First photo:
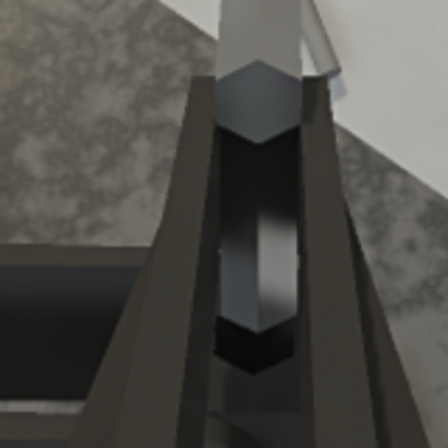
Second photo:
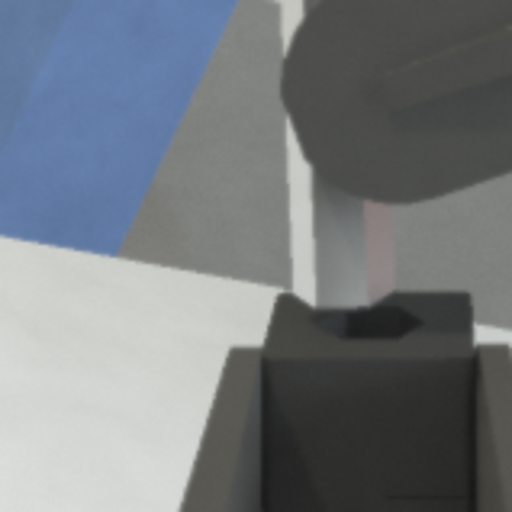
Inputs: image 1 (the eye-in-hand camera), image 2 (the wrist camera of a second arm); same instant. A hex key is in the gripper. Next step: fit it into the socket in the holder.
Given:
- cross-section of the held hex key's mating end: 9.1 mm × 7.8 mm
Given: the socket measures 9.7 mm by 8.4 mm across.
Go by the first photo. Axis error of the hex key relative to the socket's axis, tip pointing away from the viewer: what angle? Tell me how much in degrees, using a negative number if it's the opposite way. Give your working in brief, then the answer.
Tip at (258, 302)
30 mm back along its center line: (260, 61)
If it were straight, that would be at (265, 68)
The difference has a component of 7.0 px away from the viewer
At about 6.55 px/mm, that's 7.0 / 6.55 = 1.1 mm
Its back end leans asin(1.1 / 30) = 2° that way, so its tip points toward the viewer
=> -2

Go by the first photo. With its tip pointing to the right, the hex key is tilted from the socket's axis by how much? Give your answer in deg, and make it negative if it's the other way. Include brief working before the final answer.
Tip at (258, 302)
30 mm back along its center line: (260, 61)
If it were straight, that would be at (265, 68)
The difference has a component of 5.6 px to the left
At about 10.11 px/mm, that's 5.6 / 10.11 = 0.6 mm
Its back end leans asin(0.6 / 30) = 1° that way, so its tip points to the right
=> 1

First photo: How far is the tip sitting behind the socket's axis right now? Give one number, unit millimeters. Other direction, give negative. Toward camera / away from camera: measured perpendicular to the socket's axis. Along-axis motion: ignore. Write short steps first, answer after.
The first photo: tip at (258, 302), socket at (254, 336)
The second photo: tip at (344, 297), socket at (371, 322)
Let g be the gap along the axis, d the offset away from the first photo's camera, and s the offset to the right in the first photo
s ≈ 0.4 mm
In the first photo it looks 3.2 mm out along the axis: 0.68 g + 0.74 d = 3.2
In the second photo it looks 2.2 mm out along the axis: 0.94 g + 0.01 d + 0.33 s = 2.2
Solving: g = 2.2 mm, d = 2.3 mm
=> 2.3
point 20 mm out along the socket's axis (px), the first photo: (258, 184)
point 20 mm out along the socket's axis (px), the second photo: (370, 99)
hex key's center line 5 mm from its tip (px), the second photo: (342, 242)
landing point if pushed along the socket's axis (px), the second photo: (344, 321)
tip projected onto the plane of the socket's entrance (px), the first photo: (258, 318)
